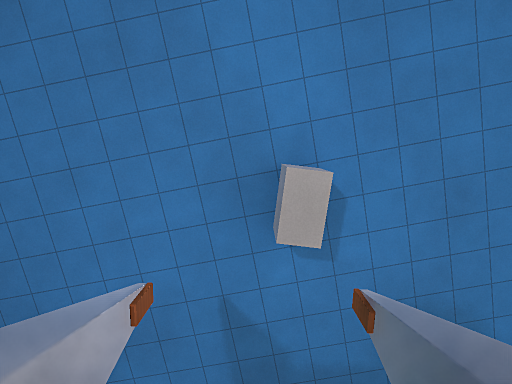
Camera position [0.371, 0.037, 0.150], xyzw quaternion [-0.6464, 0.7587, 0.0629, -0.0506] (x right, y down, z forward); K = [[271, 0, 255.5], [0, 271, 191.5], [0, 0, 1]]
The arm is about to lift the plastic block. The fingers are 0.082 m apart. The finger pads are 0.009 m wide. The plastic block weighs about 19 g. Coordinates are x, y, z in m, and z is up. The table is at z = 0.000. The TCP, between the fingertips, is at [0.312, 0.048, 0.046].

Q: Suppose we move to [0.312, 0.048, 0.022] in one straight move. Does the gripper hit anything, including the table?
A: No.

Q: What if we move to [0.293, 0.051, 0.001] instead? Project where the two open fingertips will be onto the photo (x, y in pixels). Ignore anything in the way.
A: [184, 282] and [323, 286]

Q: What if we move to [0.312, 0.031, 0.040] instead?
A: [197, 278] and [387, 284]

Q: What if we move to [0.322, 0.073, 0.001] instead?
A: [136, 241] and [279, 245]

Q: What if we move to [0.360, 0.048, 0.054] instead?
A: [116, 179] and [345, 186]

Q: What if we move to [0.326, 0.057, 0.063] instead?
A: [100, 284] and [337, 290]

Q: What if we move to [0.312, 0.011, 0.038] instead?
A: [241, 270] and [428, 275]

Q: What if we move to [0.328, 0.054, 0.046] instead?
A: [130, 257] and [333, 262]

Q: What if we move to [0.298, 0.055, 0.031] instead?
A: [158, 302] and [329, 307]
